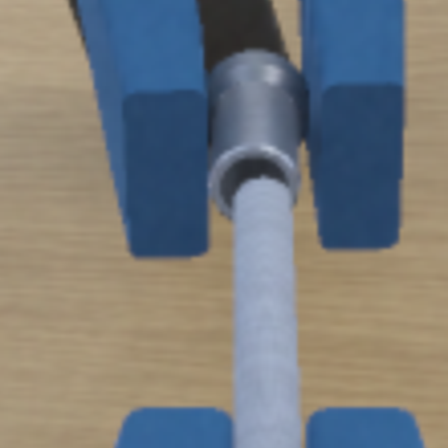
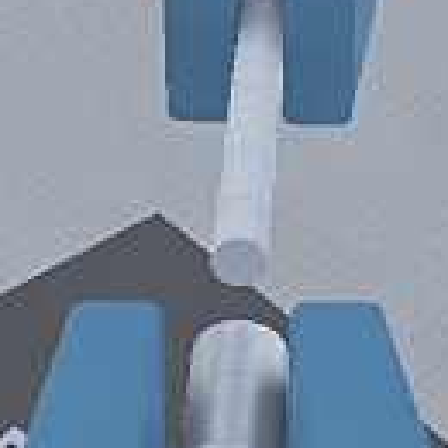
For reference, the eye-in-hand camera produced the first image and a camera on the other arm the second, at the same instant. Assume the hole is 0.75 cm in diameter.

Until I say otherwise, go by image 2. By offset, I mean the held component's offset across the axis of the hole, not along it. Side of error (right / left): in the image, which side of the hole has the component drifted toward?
Left
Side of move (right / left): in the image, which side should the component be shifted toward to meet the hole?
Right
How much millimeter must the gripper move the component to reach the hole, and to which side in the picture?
1.2 mm to the right
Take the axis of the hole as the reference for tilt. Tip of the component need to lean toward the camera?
No
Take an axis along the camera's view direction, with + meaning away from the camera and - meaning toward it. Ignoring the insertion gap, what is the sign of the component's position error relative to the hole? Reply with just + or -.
-
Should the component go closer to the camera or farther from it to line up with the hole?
Farther
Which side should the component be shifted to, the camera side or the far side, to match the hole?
The far side, 3.3 mm.
